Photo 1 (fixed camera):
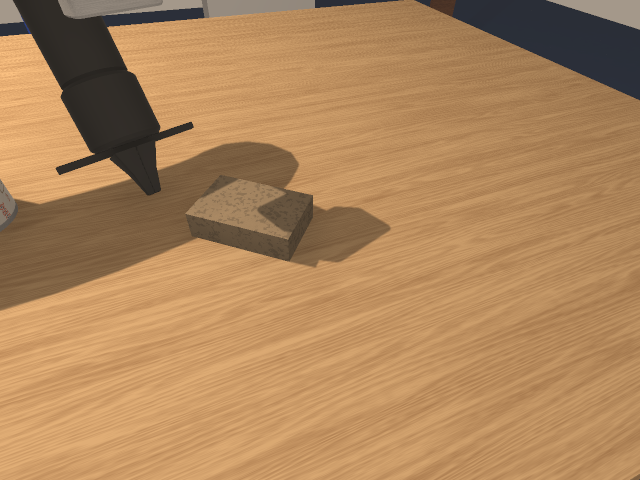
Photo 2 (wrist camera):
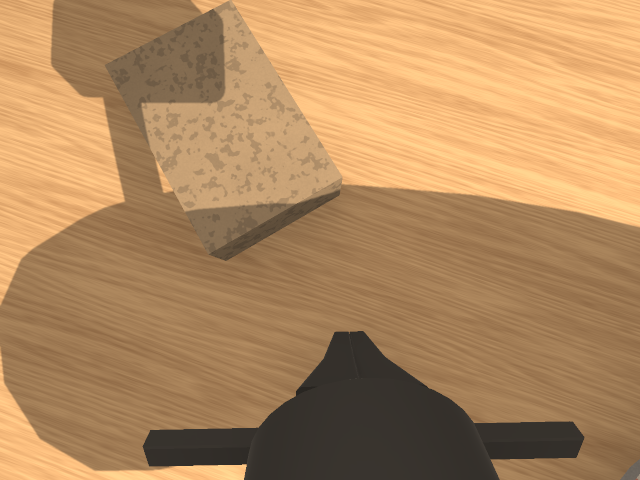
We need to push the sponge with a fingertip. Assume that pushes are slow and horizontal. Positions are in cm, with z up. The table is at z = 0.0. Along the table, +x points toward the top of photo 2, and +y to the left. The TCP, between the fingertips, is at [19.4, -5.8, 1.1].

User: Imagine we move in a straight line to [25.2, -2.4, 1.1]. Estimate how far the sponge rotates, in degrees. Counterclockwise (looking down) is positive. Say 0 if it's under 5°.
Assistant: 0
